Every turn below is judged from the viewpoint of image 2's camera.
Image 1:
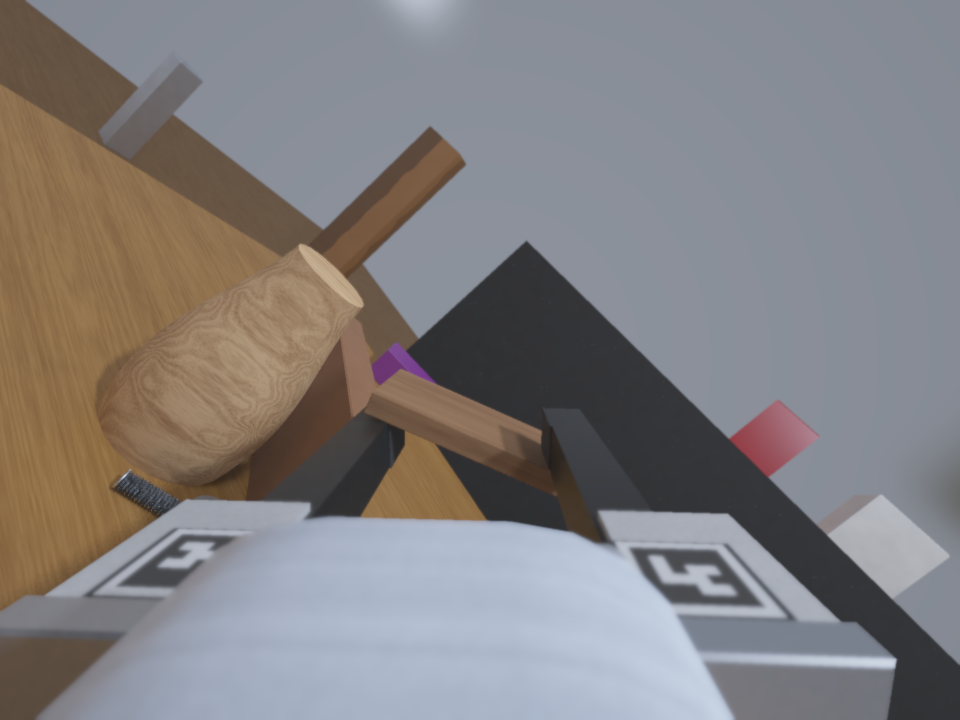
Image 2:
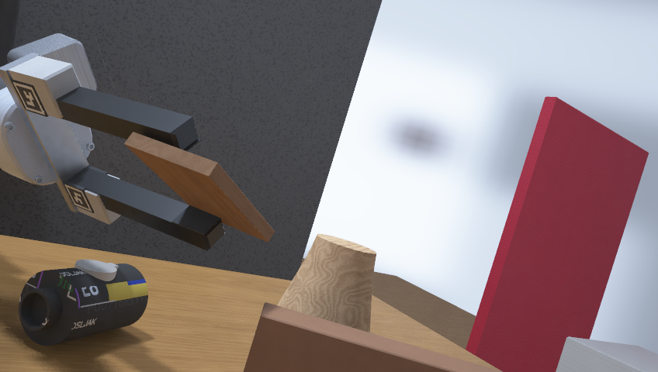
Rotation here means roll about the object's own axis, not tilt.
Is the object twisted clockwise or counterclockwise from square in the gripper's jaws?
Counterclockwise
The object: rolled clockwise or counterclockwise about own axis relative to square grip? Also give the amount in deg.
23 degrees counterclockwise
